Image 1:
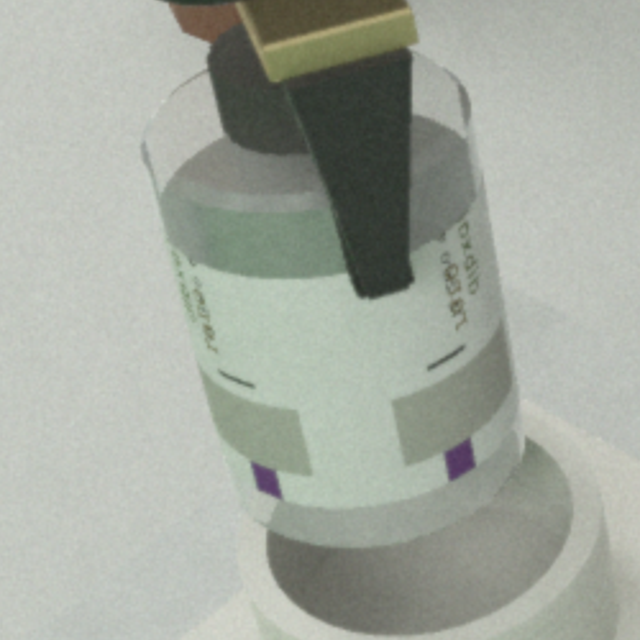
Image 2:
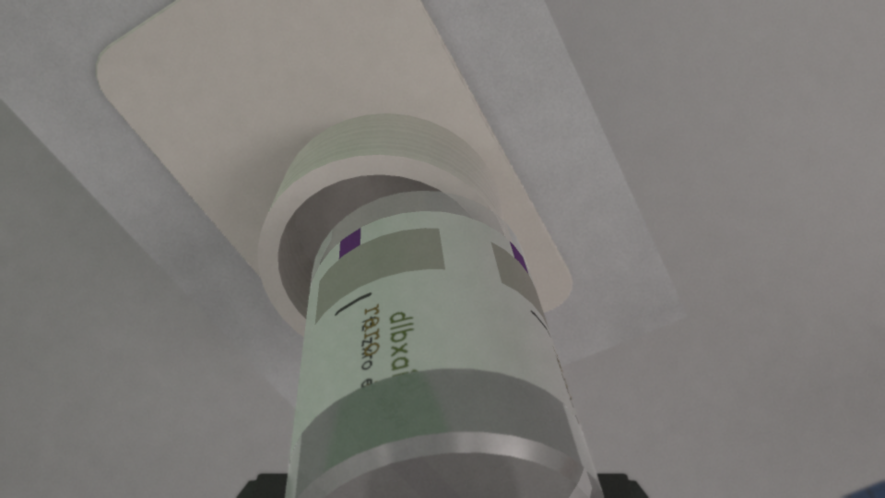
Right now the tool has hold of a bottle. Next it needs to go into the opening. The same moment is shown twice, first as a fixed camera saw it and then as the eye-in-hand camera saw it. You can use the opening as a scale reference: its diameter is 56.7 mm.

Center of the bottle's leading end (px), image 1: [380, 460]
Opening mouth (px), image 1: [420, 522]
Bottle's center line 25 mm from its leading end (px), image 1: [356, 350]
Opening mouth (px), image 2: [384, 270]
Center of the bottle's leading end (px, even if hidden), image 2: [419, 279]
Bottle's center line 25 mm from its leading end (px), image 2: [426, 347]
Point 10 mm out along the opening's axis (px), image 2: [381, 292]
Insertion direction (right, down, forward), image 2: [0.00, -0.54, 0.84]
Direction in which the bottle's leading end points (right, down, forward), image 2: [-0.09, -0.57, 0.82]
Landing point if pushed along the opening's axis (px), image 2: [420, 260]
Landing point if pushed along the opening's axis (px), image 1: [389, 493]
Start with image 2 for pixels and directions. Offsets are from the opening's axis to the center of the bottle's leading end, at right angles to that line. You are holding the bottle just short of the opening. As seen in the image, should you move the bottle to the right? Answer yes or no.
No
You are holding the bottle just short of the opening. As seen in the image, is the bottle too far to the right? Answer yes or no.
Yes
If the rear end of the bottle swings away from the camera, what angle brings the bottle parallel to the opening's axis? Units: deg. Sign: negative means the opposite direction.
-2
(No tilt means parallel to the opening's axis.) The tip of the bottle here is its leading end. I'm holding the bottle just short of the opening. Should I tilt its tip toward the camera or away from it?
Away from the camera.
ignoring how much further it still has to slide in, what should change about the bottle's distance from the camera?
make it farther
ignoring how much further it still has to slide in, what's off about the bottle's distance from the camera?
it's too close
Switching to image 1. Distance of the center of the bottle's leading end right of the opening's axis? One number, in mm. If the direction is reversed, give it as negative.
-4.2
